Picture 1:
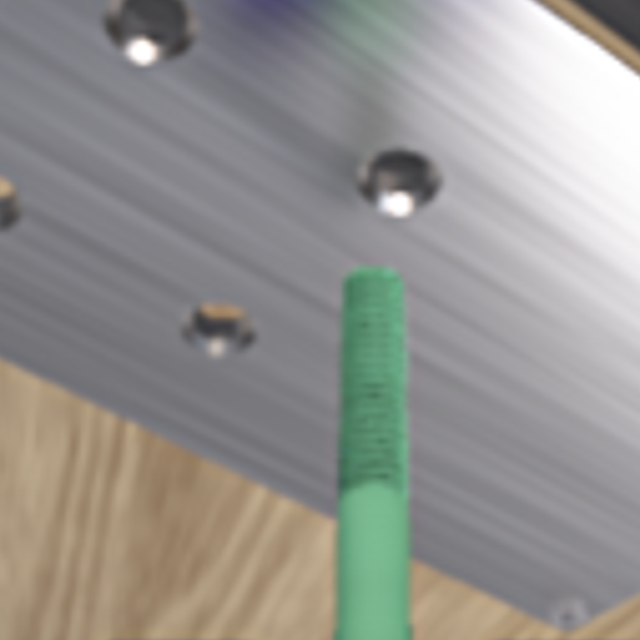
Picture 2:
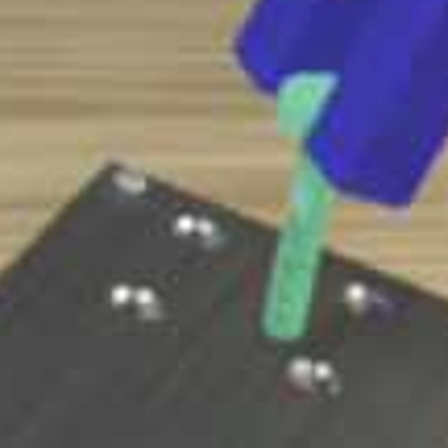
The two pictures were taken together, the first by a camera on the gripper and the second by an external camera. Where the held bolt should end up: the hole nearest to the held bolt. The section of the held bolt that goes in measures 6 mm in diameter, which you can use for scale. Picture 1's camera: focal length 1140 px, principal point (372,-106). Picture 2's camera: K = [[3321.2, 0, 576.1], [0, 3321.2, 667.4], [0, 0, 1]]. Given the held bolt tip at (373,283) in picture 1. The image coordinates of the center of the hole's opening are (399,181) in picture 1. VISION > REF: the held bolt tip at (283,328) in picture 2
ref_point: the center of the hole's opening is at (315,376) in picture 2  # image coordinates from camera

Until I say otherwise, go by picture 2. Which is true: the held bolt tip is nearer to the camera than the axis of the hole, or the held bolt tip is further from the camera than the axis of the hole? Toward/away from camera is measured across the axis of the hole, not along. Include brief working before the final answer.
Picture 2: tip at (283,328), hole at (315,376)
Picture 1: tip at (373,283), hole at (399,181)
Let g be the gap along the axis, d the offset away from picture 2's camera, and s the offset to the right in picture 2
s ≈ -6.8 mm
In picture 2 it looks 5.4 mm out along the axis: 0.88 g + 0.48 d = 5.4
In picture 1 it looks -2.7 mm across the axis (right is positive): -0.83 d + 0.55 s = -2.7
Solving: g = 6.8 mm, d = -1.3 mm
Answer: Nearer
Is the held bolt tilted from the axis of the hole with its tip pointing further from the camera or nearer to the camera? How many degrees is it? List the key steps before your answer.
If it were straight, the held bolt would be seen about 62° from end-on
It's seen about 59° from end-on
Its back end leans 62 - 59 = 3° nearer to the camera, so its tip points further from the camera
Answer: Further, 3°
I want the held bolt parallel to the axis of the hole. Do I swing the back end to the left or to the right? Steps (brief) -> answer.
Tip at (283,328)
20 mm back along its center line: (306,213)
If it were straight, that would be at (319,213)
The difference has a component of 11.6 px to the left
At about 6.87 px/mm, that's 11.6 / 6.87 = 1.7 mm
Its back end leans asin(1.7 / 20) = 5° that way, so its tip points to the right
Answer: Right
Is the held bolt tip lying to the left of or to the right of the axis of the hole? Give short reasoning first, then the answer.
Tip at (283,328), hole at (315,376)
Gap along the axis ≈ 6.9 mm
Pushed straight in, it lands at (271,366)
Its miss has a component of 45.2 px to the left
Scale that way ≈ 6.65 px/mm
Offset = 45.2 / 6.65 = 6.8 mm
Answer: Left
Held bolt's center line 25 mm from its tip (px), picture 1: (373,565)
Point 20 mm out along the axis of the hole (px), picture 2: (351,264)
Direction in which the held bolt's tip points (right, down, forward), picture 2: [-0.23, 0.78, 0.58]
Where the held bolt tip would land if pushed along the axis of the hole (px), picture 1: (373,227)
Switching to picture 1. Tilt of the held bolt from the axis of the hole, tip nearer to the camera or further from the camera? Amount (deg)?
Nearer, 6°
